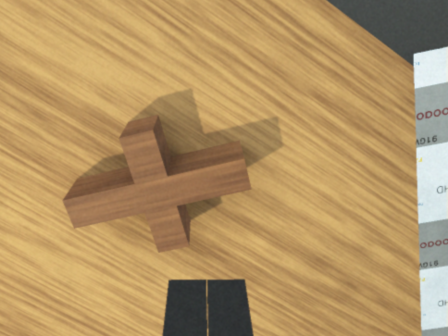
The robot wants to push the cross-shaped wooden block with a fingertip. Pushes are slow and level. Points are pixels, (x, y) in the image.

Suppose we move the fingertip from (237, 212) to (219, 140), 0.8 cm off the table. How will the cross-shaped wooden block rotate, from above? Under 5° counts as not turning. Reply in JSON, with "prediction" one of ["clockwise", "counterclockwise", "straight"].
{"prediction": "counterclockwise"}

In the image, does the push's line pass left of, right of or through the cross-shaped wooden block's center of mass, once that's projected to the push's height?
Right of it

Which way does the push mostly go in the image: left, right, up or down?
up
